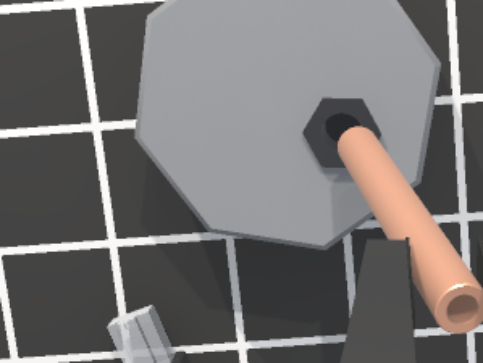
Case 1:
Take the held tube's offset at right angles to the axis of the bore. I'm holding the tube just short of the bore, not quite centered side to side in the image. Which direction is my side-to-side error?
Rightward.
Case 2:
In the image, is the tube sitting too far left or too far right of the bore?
Right
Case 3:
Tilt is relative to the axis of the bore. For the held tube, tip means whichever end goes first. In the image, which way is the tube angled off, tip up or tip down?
Tip up
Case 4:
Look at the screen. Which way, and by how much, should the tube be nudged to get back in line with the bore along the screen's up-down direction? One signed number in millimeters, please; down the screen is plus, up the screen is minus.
-2 mm
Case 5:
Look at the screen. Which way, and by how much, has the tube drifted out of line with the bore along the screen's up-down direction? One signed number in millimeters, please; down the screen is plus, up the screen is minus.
+2 mm
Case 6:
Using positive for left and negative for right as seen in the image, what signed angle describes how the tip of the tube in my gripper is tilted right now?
13.5°
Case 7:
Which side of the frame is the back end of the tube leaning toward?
Right
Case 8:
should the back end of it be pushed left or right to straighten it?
left
